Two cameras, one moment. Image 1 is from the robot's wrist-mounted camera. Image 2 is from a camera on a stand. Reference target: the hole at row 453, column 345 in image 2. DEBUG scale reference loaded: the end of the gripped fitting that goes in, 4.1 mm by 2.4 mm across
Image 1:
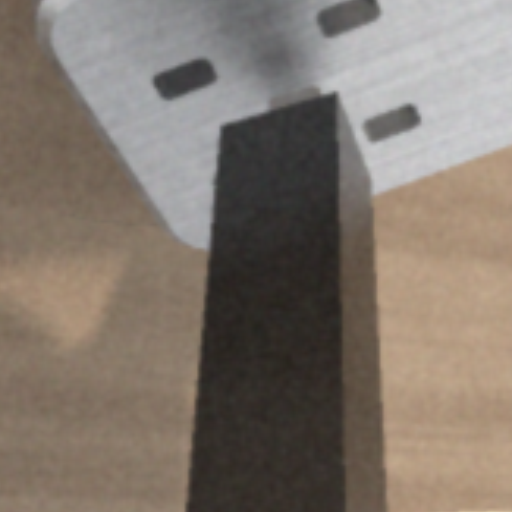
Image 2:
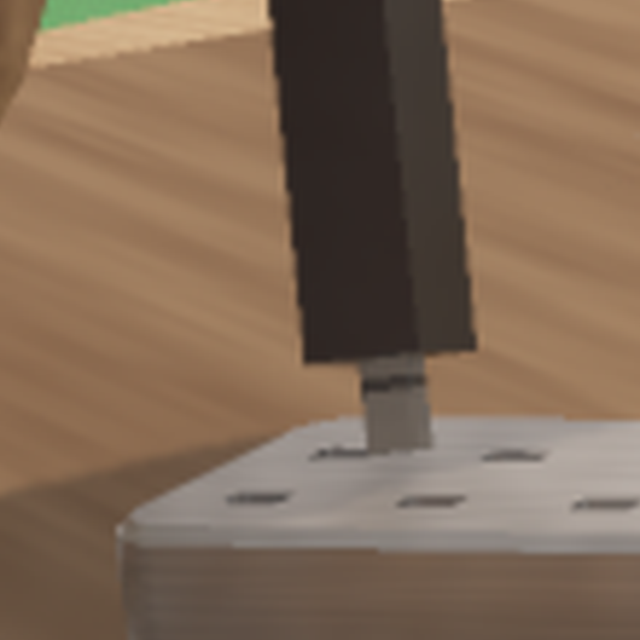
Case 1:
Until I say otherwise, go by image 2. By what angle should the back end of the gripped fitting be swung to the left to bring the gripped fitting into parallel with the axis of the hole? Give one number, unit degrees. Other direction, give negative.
0
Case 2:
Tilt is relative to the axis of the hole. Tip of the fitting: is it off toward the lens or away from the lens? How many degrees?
Toward the lens, 16°
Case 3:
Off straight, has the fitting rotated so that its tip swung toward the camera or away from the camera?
Toward the camera
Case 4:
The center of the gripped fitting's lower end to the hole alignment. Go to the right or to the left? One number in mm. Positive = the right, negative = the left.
-3.6
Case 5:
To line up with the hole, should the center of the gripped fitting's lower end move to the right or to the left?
left
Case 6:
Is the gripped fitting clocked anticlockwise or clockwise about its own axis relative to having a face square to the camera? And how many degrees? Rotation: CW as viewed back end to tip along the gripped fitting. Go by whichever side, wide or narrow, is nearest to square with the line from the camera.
Unclear from this view: probably between 66° clockwise and 23° clockwise. A closer look or another angle would help.
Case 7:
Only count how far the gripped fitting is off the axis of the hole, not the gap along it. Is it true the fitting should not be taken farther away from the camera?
No
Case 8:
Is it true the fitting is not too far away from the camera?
Yes
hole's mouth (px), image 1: (185, 79)
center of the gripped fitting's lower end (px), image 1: (298, 103)
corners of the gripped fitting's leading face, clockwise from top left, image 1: (266, 98), (319, 82), (329, 109), (277, 124)
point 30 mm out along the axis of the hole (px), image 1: (255, 420)
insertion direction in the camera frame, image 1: [-0.19, -0.81, 0.56]
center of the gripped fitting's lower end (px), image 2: (400, 451)
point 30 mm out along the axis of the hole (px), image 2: (297, 15)
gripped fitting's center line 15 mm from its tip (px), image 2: (377, 227)
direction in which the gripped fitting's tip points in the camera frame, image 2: [0.11, 0.99, -0.04]
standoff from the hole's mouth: 1.5 mm
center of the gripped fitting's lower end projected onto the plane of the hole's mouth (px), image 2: (402, 473)
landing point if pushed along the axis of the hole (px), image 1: (294, 90)
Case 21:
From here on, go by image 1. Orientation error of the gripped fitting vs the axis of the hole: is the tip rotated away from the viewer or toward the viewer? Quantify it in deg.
12° away
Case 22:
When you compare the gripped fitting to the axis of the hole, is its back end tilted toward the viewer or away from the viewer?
toward
